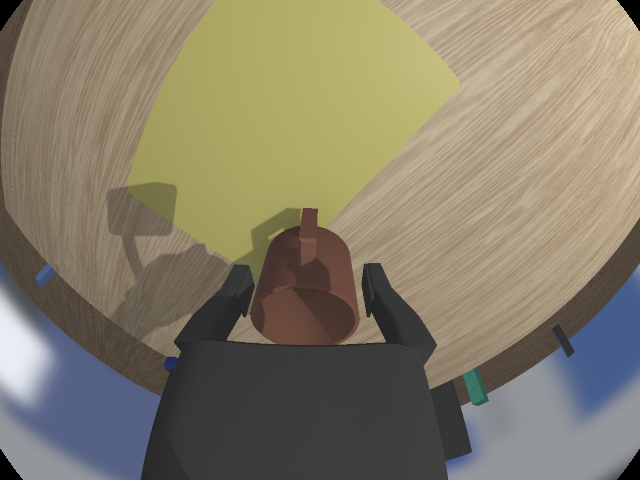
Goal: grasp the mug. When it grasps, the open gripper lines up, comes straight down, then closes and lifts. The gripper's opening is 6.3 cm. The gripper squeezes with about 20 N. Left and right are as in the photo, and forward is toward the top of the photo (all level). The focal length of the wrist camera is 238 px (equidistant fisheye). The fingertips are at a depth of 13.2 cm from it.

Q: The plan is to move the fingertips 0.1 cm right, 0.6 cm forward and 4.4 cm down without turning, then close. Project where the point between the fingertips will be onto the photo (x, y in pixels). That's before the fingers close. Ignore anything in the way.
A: (311, 227)

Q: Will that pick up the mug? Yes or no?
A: Yes

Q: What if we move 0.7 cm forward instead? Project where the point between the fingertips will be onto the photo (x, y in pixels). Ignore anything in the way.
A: (306, 265)

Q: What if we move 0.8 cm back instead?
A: (307, 286)
